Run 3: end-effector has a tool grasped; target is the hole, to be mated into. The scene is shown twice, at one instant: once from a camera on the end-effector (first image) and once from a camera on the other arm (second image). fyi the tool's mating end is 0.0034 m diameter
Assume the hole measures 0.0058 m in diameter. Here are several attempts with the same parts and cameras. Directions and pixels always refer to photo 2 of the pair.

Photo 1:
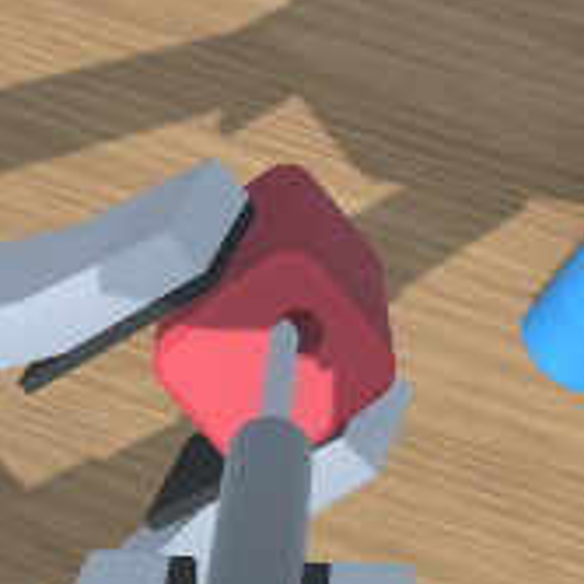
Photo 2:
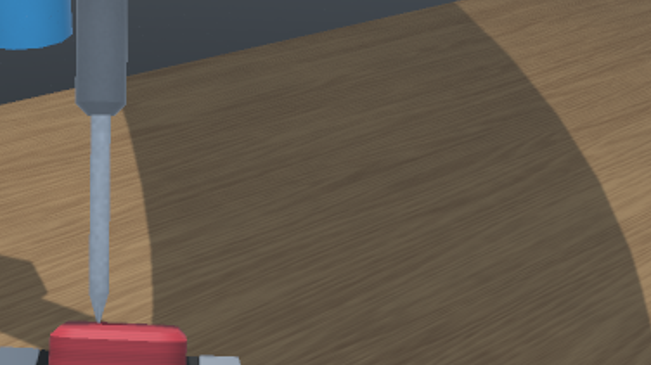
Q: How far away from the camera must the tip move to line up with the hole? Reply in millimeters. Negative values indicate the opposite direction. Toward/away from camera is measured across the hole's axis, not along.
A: +0.3
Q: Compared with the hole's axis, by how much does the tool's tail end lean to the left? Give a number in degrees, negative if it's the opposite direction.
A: +2
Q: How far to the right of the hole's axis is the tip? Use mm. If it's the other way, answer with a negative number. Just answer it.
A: -2.1
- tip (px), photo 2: (98, 322)
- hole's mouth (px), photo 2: (110, 324)

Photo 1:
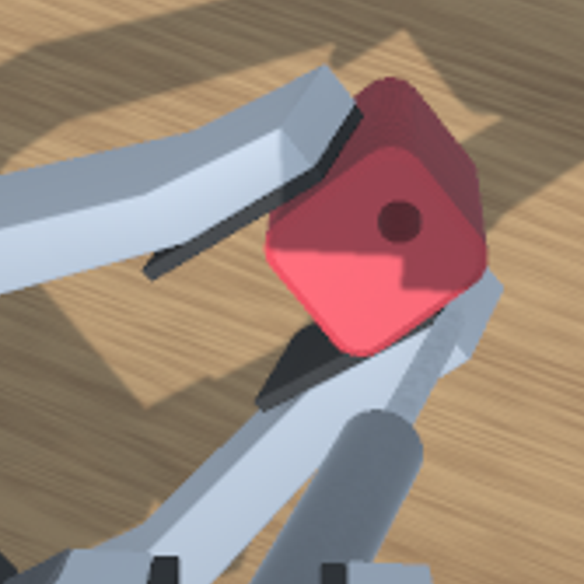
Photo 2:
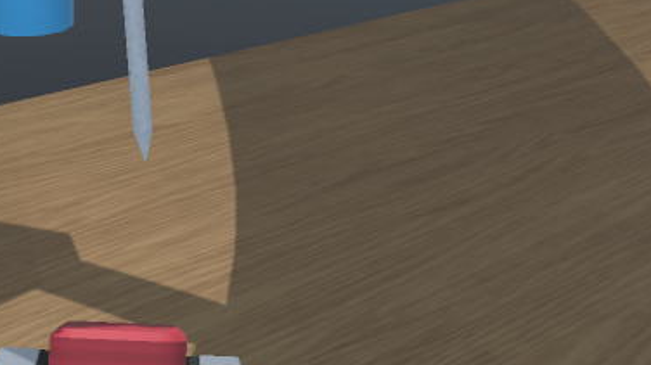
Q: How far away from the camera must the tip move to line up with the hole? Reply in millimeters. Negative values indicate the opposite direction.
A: -4.8
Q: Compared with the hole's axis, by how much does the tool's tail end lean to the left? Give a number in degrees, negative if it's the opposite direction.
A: +7
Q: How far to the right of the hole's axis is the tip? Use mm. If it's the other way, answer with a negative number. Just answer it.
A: +4.7
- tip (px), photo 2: (145, 159)
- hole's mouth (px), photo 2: (110, 324)

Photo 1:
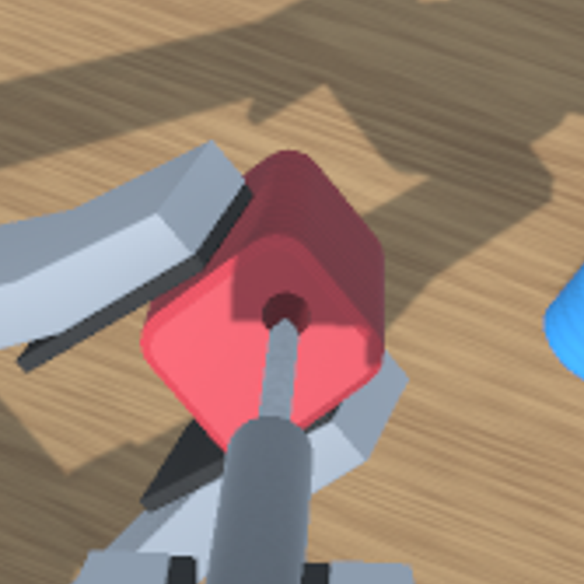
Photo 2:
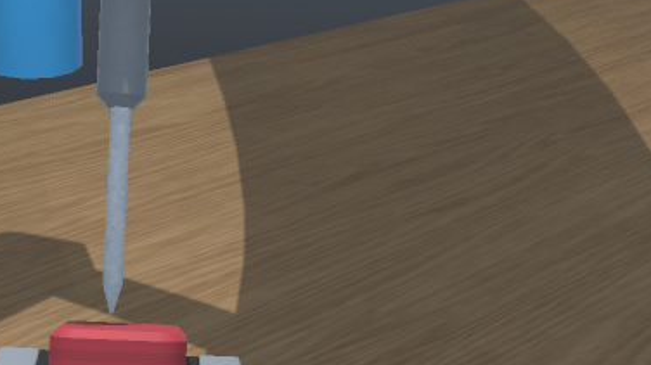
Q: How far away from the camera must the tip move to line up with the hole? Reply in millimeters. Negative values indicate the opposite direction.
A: 0.0
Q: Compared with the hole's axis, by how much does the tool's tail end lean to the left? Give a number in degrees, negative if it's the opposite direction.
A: 0
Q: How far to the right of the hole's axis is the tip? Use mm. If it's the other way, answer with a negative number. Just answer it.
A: 0.0
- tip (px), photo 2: (111, 313)
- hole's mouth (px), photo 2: (110, 324)

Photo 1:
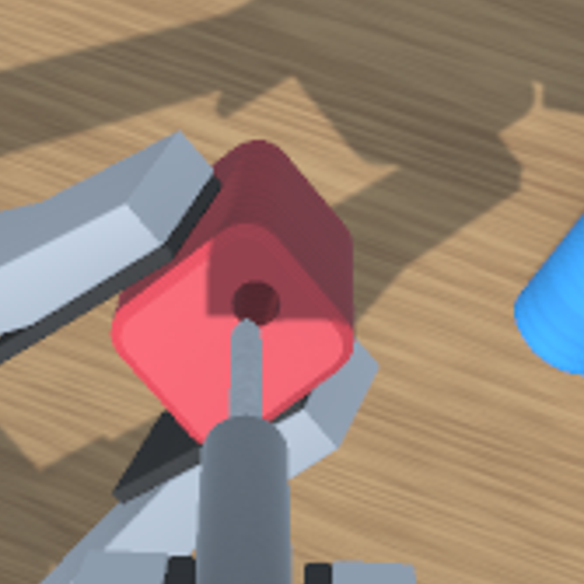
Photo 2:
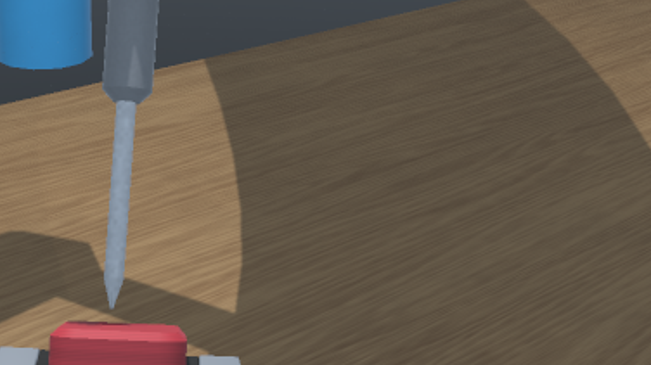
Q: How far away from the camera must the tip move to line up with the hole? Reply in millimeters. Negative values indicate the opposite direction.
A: +1.4
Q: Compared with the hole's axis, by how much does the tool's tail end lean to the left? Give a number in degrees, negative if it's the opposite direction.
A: -1
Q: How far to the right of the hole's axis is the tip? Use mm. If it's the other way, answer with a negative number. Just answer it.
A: 0.0
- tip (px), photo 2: (111, 308)
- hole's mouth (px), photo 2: (110, 324)

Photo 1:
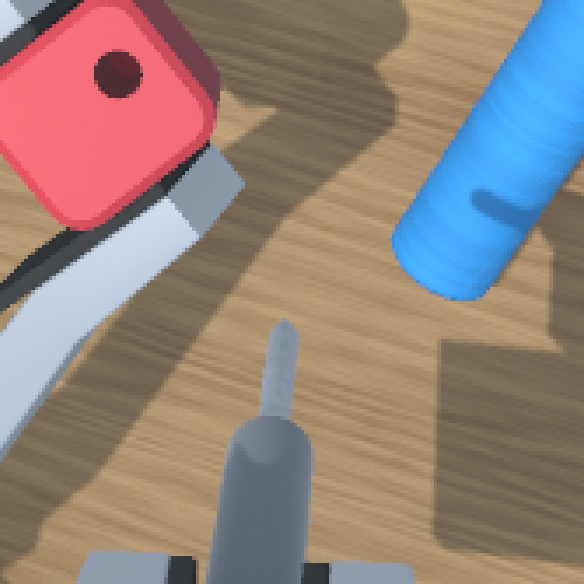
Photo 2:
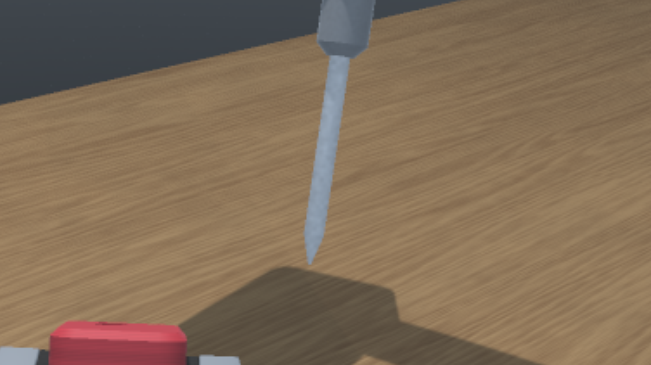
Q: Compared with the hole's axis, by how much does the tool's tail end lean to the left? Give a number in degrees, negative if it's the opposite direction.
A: -5
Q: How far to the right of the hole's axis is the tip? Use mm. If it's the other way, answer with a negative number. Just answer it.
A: +33.8
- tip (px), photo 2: (309, 264)
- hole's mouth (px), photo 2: (110, 324)

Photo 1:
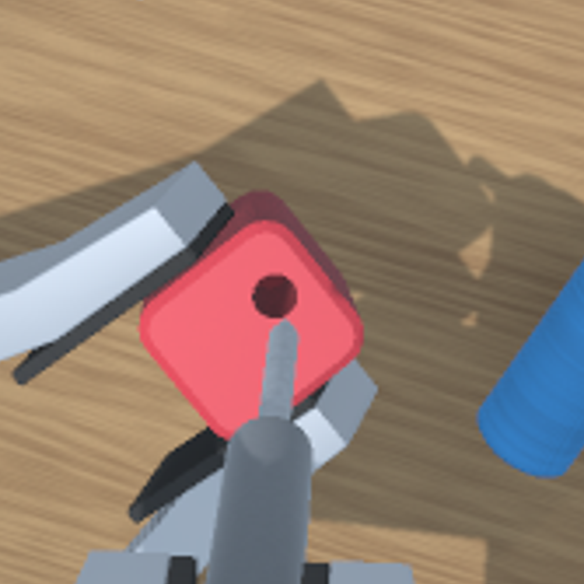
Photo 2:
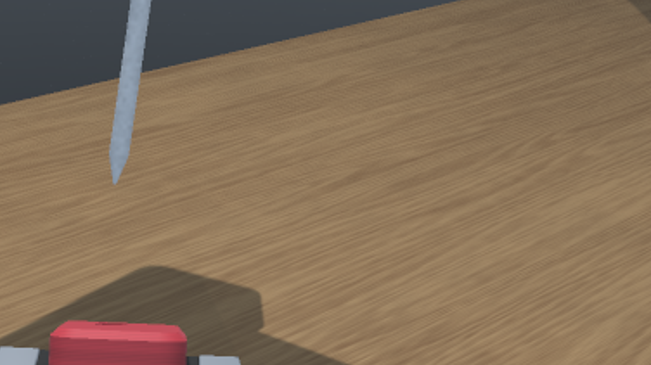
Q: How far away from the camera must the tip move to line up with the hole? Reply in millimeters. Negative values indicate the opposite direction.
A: -1.1
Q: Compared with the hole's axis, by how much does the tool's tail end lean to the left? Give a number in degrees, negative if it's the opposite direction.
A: -5
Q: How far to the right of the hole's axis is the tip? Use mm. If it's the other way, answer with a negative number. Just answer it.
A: -0.5
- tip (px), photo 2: (114, 184)
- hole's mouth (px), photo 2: (110, 324)
